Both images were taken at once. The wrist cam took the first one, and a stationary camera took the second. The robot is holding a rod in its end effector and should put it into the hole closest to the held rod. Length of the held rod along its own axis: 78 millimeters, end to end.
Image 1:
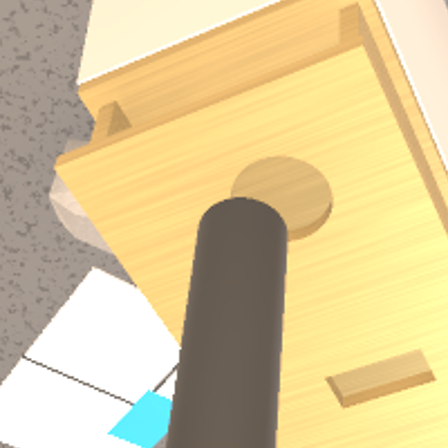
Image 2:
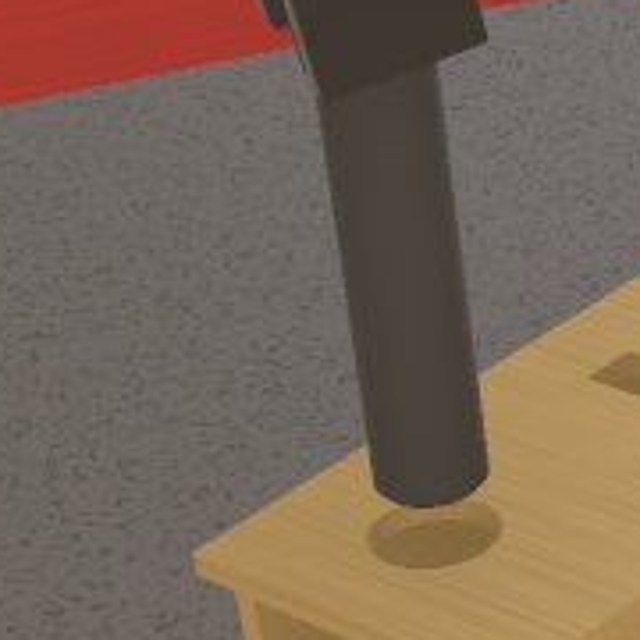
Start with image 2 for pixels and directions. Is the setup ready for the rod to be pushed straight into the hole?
No. Move the rod 0.5 cm away from the camera. Then guide it straight in.
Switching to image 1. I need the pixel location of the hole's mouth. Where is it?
(281,200)
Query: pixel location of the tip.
(243,231)
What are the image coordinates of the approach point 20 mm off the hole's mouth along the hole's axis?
(276,284)
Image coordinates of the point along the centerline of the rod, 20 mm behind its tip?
(234,322)
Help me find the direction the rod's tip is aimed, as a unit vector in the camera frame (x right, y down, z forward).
[0.00, -0.71, 0.70]
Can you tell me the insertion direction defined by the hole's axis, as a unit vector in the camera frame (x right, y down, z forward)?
[0.00, -0.71, 0.70]
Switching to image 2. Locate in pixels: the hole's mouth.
(434,532)
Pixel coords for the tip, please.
(432,481)
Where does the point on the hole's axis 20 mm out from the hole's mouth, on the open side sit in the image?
(412,376)
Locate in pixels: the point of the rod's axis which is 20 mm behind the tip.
(410,320)
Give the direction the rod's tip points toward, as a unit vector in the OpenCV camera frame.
[0.10, 0.85, 0.52]
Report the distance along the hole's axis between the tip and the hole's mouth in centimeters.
1.0 cm
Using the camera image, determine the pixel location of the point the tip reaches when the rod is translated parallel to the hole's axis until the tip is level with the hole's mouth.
(442,555)
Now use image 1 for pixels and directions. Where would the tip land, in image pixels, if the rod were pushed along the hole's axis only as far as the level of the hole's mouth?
(247,193)
